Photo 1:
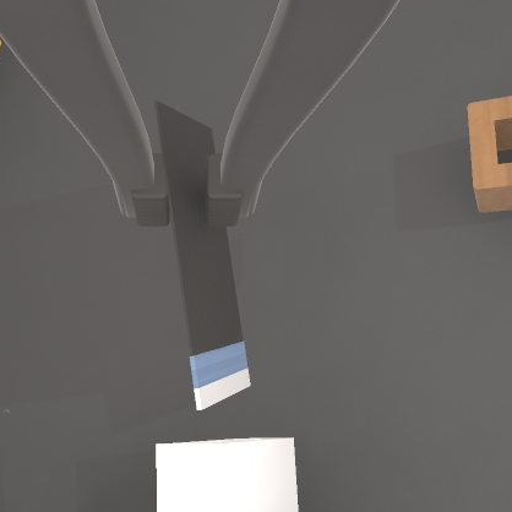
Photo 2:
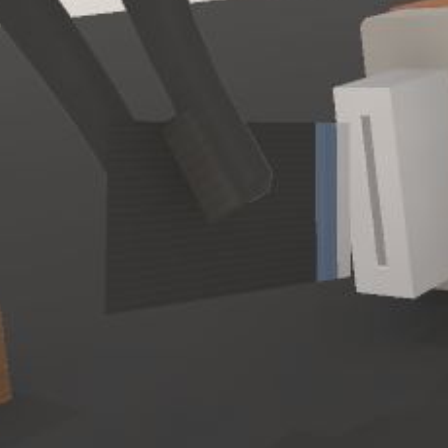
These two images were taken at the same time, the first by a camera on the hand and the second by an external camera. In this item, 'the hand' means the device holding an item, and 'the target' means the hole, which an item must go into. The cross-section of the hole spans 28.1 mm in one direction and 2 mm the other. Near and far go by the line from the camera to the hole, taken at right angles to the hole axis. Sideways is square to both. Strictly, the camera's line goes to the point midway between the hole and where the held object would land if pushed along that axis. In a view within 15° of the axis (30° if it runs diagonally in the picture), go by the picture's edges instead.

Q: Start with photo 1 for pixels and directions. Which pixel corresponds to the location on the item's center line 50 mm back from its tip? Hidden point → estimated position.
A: x=191, y=159

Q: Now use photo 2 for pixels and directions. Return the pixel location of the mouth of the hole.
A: x=372, y=191

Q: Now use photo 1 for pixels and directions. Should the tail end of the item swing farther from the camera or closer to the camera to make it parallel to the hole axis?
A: Farther

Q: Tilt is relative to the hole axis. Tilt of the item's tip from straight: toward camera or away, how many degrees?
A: Away, 10°

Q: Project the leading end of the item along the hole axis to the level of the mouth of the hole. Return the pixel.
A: x=227, y=440

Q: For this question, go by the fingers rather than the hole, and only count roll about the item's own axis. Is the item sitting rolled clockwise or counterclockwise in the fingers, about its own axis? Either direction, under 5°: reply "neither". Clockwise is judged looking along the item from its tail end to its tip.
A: Clockwise

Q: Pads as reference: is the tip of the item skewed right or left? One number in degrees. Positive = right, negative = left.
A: +8

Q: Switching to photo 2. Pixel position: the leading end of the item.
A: x=347, y=199

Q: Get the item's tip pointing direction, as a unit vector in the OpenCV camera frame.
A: [0.60, 0.11, 0.79]

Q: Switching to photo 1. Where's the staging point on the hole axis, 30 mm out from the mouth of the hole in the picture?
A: x=226, y=294

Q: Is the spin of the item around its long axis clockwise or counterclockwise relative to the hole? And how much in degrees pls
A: Counterclockwise, 1°

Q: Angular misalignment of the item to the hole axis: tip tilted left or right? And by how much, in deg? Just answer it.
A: Right, 6°

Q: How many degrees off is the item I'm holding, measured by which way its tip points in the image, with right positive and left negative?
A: 6°

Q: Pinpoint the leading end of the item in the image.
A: x=226, y=396

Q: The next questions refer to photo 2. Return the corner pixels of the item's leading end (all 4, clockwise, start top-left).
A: x=344, y=124, x=349, y=124, x=350, y=275, x=346, y=275

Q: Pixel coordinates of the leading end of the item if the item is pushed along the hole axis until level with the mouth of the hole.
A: x=374, y=187

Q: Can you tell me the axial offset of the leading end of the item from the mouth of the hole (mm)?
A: 9 mm

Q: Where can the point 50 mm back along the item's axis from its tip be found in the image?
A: x=153, y=213

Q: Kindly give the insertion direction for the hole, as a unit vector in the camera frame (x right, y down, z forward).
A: [0.61, -0.10, 0.79]

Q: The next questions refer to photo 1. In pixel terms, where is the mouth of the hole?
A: x=232, y=440
